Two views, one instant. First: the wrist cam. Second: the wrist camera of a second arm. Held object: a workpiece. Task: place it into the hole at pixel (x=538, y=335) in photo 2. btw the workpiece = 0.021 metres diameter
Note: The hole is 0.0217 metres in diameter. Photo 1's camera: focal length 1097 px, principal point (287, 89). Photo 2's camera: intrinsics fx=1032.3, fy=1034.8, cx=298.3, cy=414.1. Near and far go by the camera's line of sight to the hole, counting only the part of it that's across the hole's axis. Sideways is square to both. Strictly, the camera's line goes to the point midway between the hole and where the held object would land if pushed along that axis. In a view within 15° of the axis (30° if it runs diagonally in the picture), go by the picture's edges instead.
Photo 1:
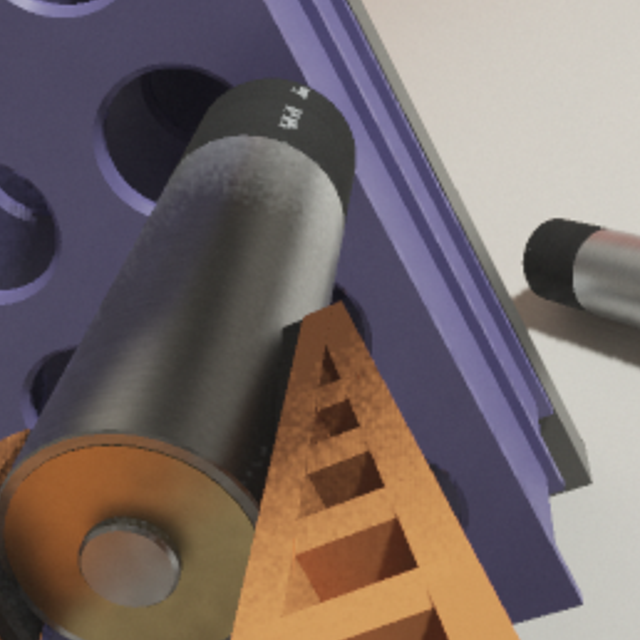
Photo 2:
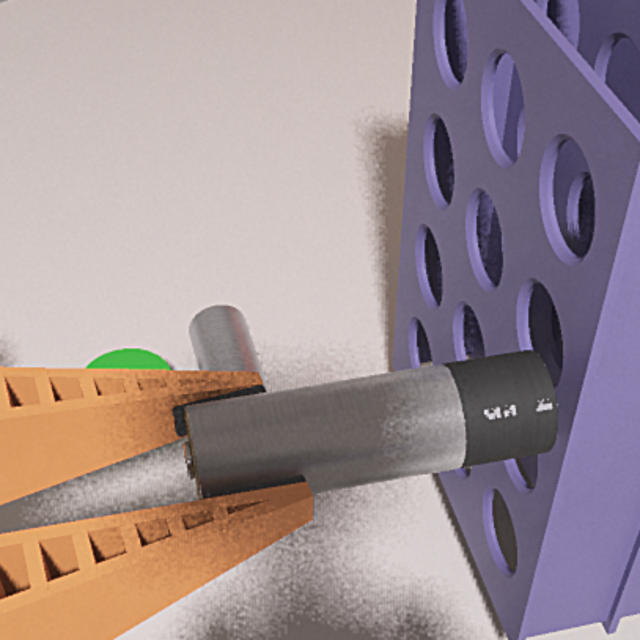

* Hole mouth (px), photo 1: (178, 145)
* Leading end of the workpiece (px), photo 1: (276, 153)
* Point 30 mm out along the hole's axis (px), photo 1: (119, 253)
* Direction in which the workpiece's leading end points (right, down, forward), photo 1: [0.14, -0.35, 0.93]
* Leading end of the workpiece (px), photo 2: (538, 400)
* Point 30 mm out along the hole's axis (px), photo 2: (399, 359)
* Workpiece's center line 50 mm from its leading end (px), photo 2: (294, 442)
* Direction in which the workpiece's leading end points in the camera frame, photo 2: [0.98, -0.16, 0.13]
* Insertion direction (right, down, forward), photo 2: [0.98, -0.17, 0.14]
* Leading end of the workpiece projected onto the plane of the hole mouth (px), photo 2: (559, 397)
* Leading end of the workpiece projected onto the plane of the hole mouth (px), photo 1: (280, 139)
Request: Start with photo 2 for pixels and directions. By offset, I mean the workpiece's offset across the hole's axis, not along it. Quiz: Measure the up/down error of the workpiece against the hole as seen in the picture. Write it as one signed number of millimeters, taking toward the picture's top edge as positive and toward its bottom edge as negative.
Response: -13.0 mm
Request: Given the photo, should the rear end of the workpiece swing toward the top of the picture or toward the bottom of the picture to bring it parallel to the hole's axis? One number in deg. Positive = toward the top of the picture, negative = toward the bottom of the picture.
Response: -0.5
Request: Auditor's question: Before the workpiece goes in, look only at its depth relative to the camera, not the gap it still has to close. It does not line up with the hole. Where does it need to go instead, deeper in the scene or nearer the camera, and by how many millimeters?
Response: Deeper in the scene, 5.5 mm
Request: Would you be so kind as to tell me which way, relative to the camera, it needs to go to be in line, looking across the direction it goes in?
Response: Away from the camera
